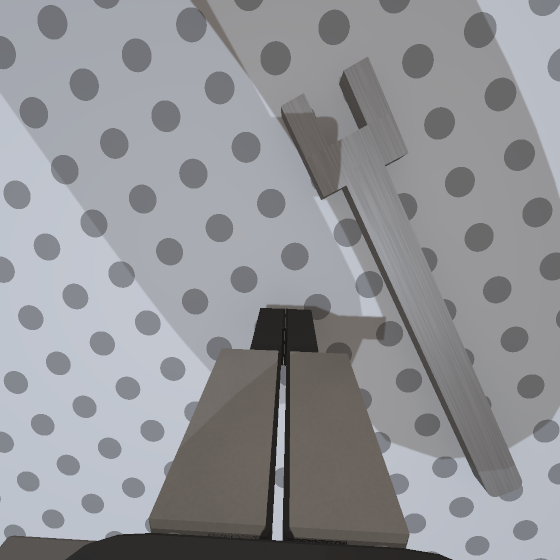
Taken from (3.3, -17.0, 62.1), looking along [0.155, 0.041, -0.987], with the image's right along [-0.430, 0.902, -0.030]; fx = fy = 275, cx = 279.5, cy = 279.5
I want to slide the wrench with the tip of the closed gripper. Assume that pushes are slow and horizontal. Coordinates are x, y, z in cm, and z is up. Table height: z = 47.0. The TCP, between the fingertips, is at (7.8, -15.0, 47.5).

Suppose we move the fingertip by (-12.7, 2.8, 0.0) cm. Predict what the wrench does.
It slides, and turns clockwise by about 30° (seen from above).
